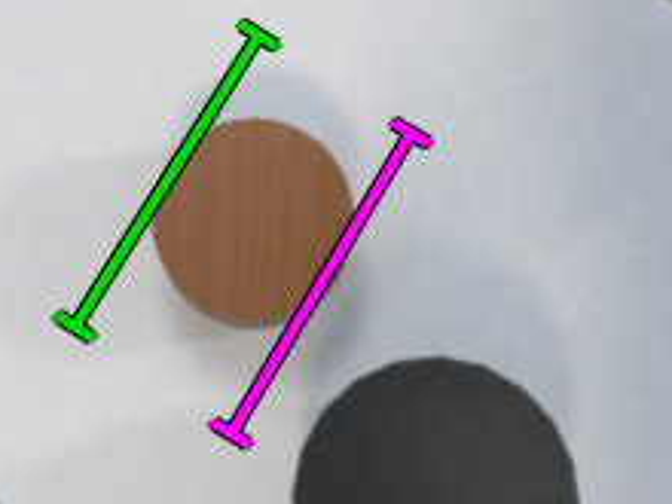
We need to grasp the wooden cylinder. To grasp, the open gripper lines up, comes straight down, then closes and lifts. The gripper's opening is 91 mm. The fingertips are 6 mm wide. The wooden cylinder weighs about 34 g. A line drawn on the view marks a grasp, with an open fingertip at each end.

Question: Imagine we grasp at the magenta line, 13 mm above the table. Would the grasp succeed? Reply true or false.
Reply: false
